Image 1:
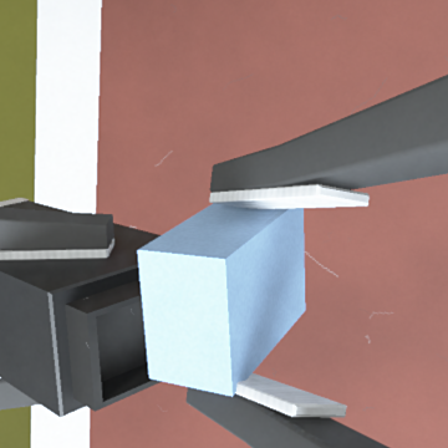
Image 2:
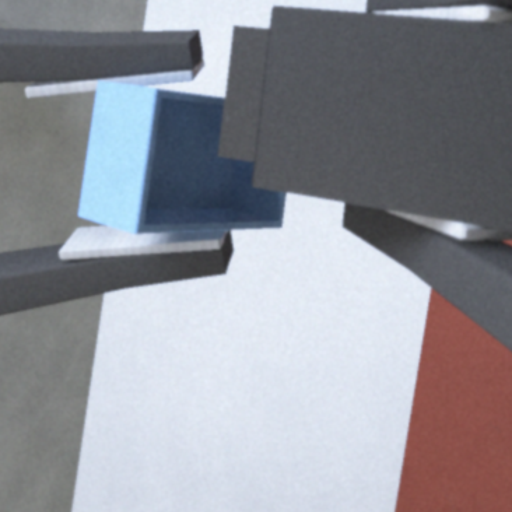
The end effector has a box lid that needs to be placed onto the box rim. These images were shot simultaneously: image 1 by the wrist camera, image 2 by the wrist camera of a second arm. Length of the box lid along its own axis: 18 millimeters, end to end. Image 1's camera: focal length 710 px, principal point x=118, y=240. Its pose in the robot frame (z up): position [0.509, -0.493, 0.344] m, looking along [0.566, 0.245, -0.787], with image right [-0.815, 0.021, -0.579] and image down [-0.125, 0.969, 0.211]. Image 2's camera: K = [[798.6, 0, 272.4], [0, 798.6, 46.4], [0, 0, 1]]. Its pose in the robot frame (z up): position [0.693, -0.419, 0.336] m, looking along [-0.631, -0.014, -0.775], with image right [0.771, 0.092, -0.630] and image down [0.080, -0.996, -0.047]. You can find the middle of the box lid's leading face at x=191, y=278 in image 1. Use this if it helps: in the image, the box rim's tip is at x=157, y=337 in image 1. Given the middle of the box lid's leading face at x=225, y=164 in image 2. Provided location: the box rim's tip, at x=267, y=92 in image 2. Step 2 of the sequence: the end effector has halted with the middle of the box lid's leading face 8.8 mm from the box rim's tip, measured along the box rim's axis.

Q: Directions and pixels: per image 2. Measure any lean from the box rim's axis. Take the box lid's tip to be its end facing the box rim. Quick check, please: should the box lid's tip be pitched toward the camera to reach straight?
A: No
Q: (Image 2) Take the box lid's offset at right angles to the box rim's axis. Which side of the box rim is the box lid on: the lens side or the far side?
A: the far side
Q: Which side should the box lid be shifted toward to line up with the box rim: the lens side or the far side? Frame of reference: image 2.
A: the lens side
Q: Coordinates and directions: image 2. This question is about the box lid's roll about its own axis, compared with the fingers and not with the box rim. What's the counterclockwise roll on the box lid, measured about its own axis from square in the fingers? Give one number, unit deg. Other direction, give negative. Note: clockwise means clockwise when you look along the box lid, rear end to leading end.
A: 22
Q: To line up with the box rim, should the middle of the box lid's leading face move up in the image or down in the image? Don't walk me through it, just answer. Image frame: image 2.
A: Up
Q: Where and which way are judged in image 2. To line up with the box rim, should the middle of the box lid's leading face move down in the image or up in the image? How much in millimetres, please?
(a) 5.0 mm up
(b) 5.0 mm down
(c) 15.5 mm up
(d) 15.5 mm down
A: c
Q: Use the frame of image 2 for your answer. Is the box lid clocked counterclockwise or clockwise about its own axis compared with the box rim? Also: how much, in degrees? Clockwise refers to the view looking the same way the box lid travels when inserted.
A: Counterclockwise, 2°
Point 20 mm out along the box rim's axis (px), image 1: x=219, y=364
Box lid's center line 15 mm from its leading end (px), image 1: x=255, y=286
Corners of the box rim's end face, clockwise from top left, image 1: x=86, y=313, x=213, y=269, x=216, y=357, x=94, y=411
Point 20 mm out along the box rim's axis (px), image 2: x=179, y=82
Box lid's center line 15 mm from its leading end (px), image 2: x=177, y=154
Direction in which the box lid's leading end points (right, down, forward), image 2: [0.74, 0.05, -0.67]
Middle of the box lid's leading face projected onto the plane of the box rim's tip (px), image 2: x=264, y=170
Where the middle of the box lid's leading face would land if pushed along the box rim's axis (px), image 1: x=164, y=269
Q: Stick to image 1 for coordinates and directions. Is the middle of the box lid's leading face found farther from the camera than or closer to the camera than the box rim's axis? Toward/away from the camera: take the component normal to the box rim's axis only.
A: Closer
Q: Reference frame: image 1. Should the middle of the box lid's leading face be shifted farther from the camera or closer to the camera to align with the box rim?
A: Farther
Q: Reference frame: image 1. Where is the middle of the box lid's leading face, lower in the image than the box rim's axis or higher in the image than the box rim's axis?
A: Higher
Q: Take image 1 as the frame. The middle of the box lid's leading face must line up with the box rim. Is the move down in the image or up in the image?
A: Down
